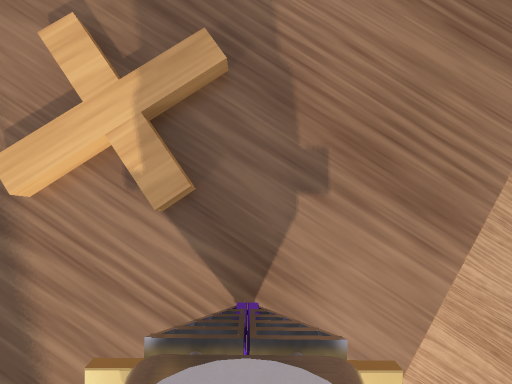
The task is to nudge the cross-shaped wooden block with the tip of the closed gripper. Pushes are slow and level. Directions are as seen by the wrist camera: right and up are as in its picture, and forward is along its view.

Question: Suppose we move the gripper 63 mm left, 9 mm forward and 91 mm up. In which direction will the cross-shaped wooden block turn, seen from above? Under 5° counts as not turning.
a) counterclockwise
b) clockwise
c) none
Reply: c

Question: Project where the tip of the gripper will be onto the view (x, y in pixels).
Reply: [136, 147]
